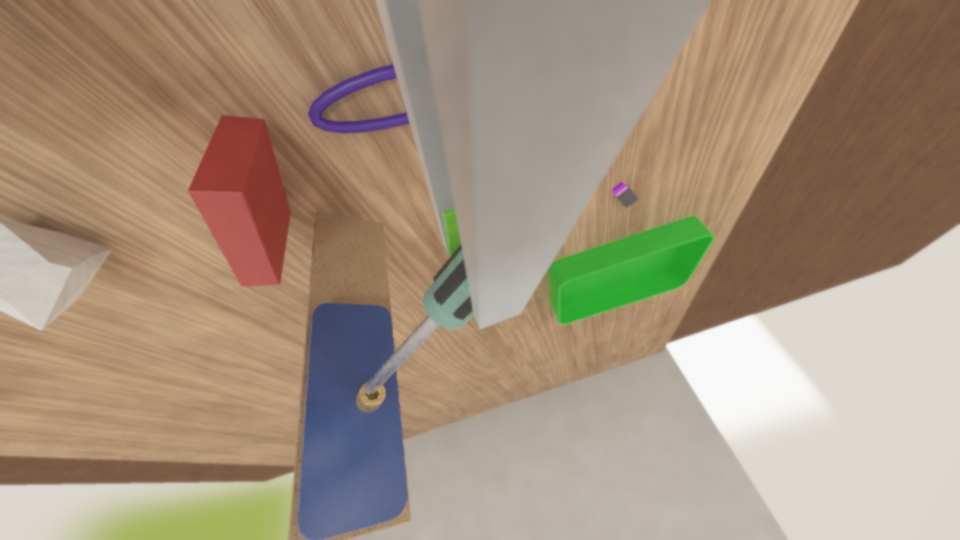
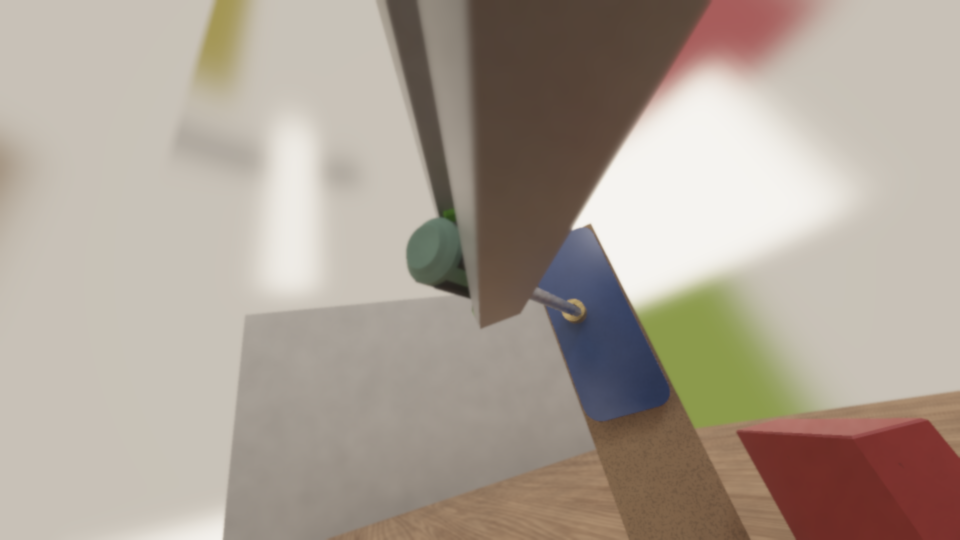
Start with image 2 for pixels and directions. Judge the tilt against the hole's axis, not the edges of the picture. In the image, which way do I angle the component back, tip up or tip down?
Tip down

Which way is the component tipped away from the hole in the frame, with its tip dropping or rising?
rising

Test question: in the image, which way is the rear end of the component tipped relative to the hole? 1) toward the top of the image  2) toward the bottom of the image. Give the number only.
2

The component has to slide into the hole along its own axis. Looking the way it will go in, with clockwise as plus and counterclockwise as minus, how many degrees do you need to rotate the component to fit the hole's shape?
+13°

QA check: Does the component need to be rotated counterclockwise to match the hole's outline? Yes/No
No

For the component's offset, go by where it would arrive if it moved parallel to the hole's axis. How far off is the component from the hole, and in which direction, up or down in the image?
1 mm down

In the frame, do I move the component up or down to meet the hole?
up

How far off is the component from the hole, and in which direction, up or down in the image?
1 mm down

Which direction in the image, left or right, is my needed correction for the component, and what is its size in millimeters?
Left, 2 mm

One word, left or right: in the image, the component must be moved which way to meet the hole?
left

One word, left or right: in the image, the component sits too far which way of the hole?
right

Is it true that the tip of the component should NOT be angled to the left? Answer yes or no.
no

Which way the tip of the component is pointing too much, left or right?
It points too much to the right.

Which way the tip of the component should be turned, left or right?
It should be turned to the left.
